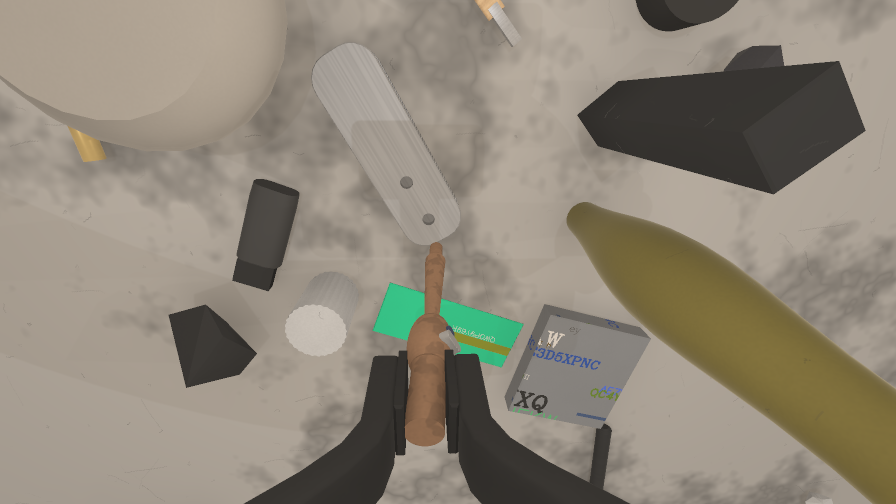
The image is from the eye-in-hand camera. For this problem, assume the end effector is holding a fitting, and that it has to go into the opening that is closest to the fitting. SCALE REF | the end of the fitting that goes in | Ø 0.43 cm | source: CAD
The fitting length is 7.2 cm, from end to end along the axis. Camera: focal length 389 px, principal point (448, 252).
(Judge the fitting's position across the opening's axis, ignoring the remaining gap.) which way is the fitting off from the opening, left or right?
right
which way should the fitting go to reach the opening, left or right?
left
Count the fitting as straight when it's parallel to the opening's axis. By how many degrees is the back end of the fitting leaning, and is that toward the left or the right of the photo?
4°, toward the left.
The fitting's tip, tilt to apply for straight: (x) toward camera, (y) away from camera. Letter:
y
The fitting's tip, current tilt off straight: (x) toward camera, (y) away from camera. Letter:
x
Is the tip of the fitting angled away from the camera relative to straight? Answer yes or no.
no
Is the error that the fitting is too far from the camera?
Yes
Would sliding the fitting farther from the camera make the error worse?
Yes
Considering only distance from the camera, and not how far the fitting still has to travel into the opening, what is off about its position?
It is too far from the camera
